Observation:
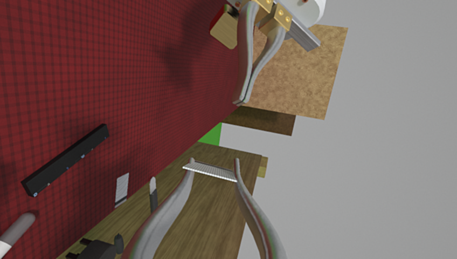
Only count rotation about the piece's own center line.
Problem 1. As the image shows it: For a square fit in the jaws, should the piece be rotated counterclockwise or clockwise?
Counterclockwise
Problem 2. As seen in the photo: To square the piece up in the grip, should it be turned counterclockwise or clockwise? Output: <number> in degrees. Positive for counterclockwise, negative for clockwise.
+14
